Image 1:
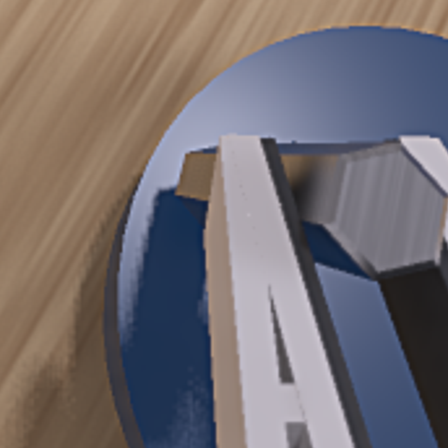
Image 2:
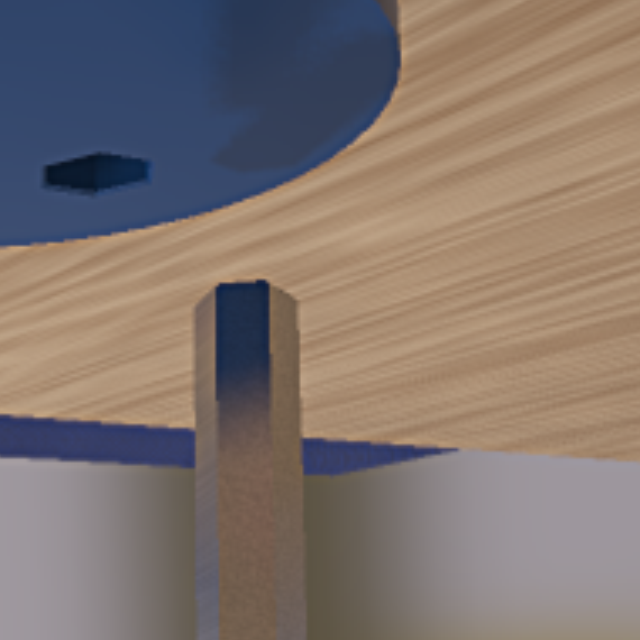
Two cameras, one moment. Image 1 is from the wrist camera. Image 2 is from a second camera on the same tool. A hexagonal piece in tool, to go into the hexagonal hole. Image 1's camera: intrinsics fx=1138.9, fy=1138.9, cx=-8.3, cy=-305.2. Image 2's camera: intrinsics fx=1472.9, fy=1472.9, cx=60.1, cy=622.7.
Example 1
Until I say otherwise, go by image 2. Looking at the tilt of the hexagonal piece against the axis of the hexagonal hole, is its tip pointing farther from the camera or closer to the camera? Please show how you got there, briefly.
If it were straight, the hexagonal piece would be seen about 76° from end-on
It's seen about 66° from end-on
Its back end leans 76 - 66 = 10° closer to the camera, so its tip points farther from the camera
=> Farther

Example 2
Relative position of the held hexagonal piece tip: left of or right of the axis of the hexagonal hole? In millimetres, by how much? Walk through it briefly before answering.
Tip at (245, 298), hexagonal hole at (97, 175)
Gap along the axis ≈ 15.7 mm
Pushed straight in, it lands at (238, 164)
Its miss has a component of 141.1 px right
Scale that way ≈ 8.62 px/mm
Offset = 141.1 / 8.62 = 16.4 mm
=> Right, 16.4 mm

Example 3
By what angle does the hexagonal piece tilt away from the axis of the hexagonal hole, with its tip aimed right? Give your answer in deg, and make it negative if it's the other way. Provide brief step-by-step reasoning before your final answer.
Tip at (245, 298)
30 mm back along its center line: (249, 549)
If it were straight, that would be at (259, 556)
The difference has a component of 11.2 px left
At about 8.92 px/mm, that's 11.2 / 8.92 = 1.3 mm
Its back end leans asin(1.3 / 30) = 2° that way, so its tip points right
=> +2

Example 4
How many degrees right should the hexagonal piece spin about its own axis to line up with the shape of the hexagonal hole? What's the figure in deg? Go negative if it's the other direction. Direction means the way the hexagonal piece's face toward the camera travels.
-18
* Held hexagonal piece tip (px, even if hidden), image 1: (213, 185)
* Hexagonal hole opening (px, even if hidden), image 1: (300, 190)
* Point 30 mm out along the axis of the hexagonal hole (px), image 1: (345, 158)
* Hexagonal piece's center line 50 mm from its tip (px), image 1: (313, 199)
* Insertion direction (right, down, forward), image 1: [0.02, 0.52, 0.85]
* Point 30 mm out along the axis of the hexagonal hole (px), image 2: (110, 429)
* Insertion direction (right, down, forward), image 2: [-0.05, -1.00, 0.04]
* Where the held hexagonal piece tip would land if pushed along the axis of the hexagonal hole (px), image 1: (198, 200)

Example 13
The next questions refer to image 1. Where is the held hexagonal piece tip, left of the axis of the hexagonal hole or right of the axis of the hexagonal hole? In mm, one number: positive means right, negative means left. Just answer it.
-16.3

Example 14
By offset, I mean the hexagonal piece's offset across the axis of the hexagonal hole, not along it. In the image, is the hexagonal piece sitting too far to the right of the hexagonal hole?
No
